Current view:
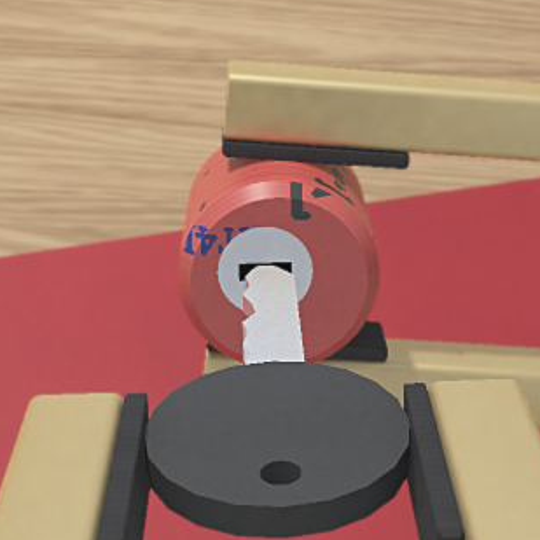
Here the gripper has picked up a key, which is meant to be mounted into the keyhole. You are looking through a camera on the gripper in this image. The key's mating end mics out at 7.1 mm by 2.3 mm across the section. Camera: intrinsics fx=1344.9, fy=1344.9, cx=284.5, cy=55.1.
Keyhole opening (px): (265, 271)
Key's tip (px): (265, 274)
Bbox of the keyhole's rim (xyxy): [238, 261, 292, 281]
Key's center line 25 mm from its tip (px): (272, 373)
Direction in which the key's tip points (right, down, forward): [-0.05, -0.28, 0.96]
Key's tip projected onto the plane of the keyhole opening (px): (264, 235)
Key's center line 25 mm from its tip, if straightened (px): (266, 363)
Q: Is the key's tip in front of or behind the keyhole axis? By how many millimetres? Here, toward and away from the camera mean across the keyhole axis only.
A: 5.3 mm in front
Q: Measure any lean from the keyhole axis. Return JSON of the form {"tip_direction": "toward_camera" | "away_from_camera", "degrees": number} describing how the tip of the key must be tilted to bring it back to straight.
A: {"tip_direction": "away_from_camera", "degrees": 2.7}
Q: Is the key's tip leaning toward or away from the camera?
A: It's leaning toward the camera.
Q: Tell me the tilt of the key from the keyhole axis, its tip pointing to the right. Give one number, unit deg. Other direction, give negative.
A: -1.4
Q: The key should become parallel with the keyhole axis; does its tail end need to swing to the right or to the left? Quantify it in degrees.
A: 1.4° left
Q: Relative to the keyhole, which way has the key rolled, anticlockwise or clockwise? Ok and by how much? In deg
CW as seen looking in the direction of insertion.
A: 0.0°
